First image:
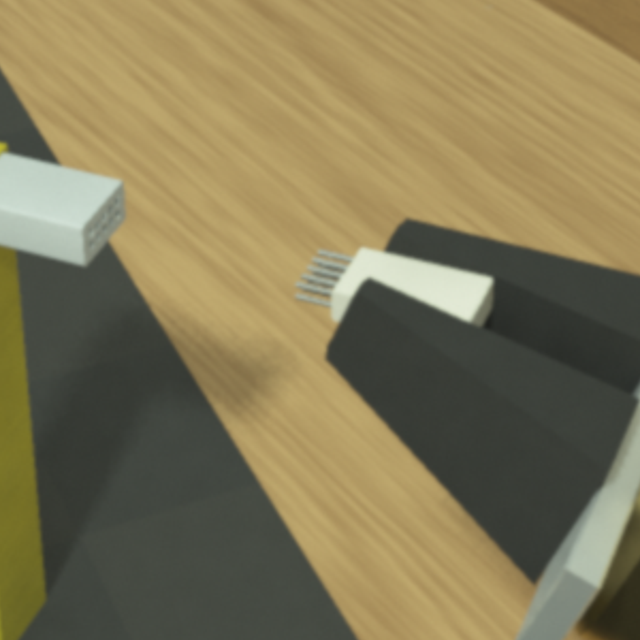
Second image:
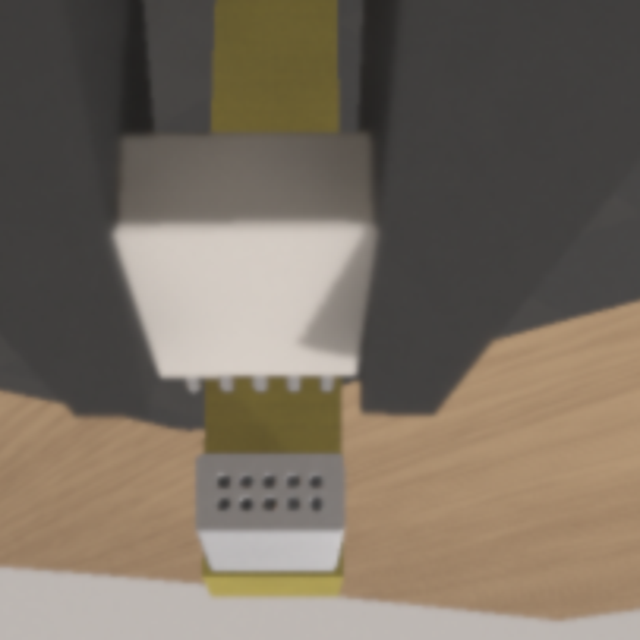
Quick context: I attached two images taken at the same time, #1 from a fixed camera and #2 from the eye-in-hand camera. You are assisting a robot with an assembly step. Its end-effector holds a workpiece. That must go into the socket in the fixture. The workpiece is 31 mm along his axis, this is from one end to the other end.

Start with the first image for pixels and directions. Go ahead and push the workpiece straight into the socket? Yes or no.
Yes. It's lined up and straight, so push it straight in.
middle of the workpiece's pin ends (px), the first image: (307, 274)
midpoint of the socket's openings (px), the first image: (104, 223)
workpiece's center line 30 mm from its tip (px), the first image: (472, 313)
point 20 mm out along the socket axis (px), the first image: (205, 248)
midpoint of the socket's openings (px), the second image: (269, 492)
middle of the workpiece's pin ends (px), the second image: (260, 369)
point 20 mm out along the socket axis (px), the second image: (266, 441)
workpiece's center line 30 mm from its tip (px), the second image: (246, 189)
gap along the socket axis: 39.6 mm
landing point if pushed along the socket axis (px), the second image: (269, 490)
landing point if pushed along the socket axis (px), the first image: (104, 224)
